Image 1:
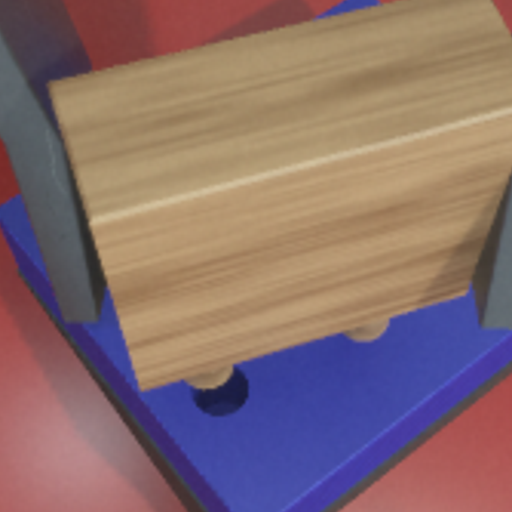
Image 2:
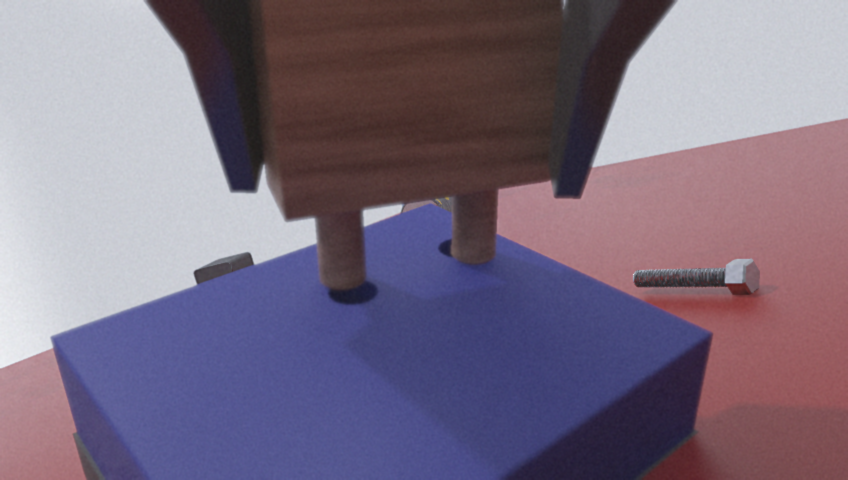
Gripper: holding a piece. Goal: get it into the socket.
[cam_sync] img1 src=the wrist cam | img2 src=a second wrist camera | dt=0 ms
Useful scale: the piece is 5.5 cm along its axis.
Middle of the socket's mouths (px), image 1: (285, 342)
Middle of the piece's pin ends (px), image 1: (285, 341)
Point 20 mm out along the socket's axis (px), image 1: (290, 275)
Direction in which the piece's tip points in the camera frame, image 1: [-0.05, 0.38, 0.92]
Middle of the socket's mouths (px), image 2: (409, 268)
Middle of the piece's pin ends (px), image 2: (410, 267)
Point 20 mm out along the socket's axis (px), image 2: (407, 161)
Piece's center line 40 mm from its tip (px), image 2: (405, 35)
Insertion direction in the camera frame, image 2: [0.01, 0.90, 0.45]
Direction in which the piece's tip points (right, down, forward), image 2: [0.01, 0.90, 0.45]
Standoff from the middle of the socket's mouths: 0 mm
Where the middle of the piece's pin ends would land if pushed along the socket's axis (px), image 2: (410, 268)
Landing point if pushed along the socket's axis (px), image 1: (285, 342)
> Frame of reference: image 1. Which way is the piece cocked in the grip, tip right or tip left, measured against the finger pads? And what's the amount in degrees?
Left, 2°
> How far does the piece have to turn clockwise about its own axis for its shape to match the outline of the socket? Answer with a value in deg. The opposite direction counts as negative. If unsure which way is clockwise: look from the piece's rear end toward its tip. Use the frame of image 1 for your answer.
-20
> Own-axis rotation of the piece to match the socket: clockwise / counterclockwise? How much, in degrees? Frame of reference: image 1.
Counterclockwise, 20°
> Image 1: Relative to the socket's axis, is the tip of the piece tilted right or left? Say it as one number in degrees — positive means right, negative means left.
0
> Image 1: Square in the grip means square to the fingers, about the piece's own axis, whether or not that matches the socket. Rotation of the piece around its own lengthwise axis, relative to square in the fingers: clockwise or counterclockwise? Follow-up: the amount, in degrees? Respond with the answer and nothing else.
Counterclockwise, 20°
